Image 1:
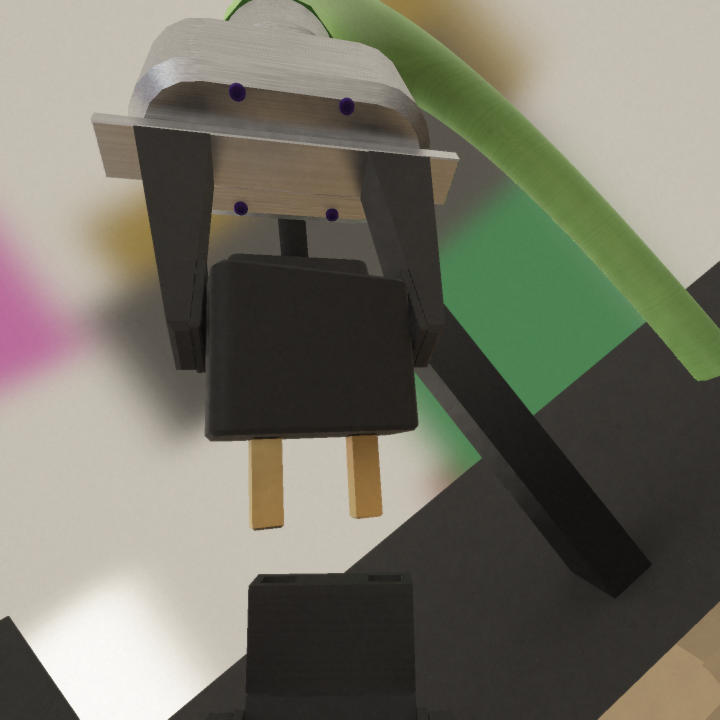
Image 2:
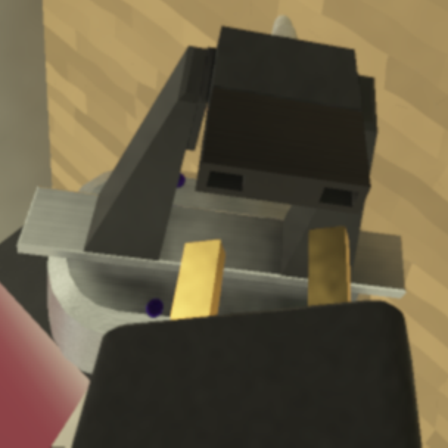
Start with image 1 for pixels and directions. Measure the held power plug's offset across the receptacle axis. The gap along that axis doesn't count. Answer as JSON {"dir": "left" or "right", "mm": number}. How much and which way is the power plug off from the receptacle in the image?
{"dir": "left", "mm": 3}
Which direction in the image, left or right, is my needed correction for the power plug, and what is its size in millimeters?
Right, 3 mm
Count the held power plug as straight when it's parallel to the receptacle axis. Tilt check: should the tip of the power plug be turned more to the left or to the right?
left
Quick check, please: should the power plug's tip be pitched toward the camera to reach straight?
No
